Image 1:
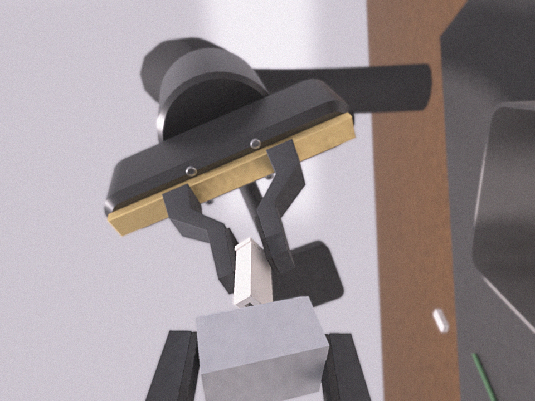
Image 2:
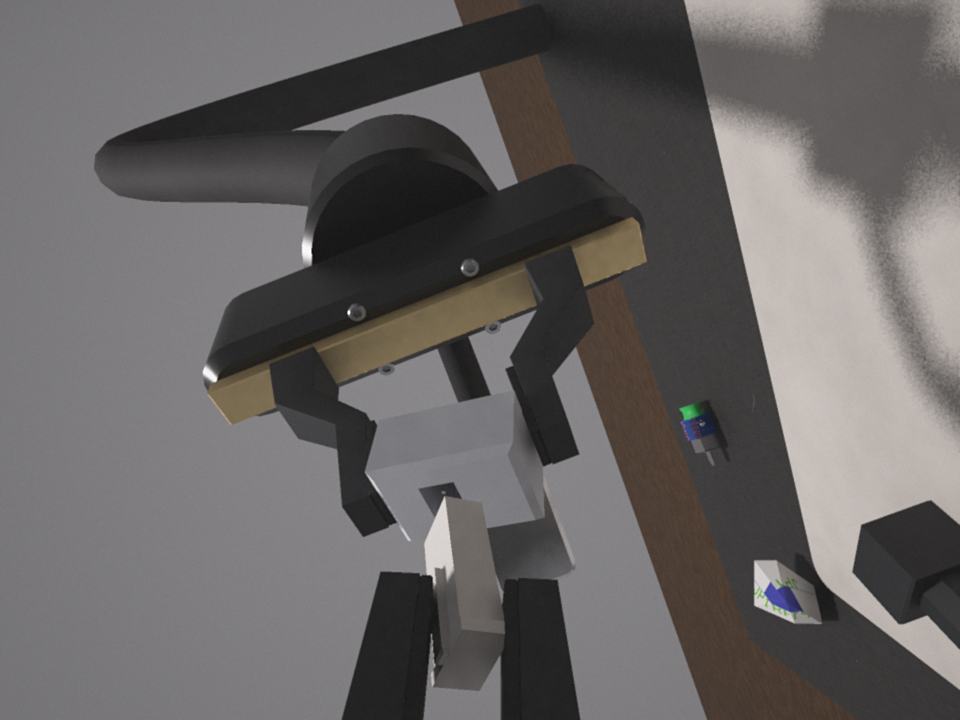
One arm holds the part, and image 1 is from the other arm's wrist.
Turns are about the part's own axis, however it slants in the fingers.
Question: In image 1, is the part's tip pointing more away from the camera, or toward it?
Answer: Toward
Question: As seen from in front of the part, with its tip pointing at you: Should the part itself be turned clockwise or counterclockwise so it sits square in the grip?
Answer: Clockwise
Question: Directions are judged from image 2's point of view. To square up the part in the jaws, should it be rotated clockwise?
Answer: No
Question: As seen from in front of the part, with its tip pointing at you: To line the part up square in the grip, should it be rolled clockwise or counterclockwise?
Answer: Clockwise
